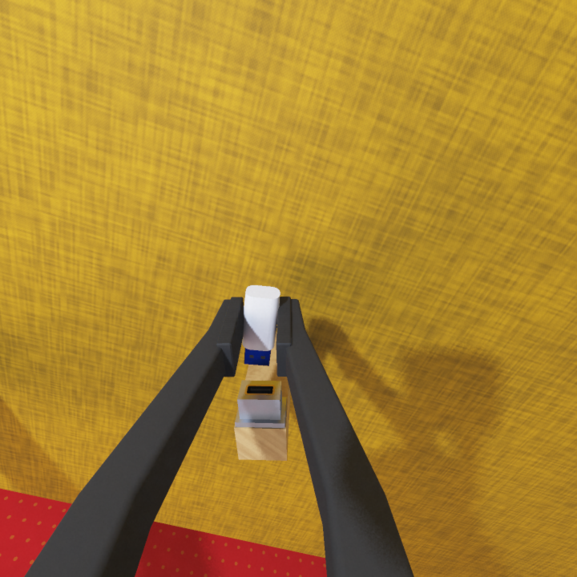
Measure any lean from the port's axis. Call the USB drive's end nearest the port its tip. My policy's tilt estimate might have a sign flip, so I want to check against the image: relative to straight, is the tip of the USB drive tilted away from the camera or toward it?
The tip is tilted away from the camera.

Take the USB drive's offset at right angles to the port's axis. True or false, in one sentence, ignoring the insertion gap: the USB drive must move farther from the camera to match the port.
False, it must not move farther from the camera.

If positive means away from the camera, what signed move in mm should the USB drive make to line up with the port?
-7 mm

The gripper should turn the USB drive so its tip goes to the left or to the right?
So the tip goes to the right.
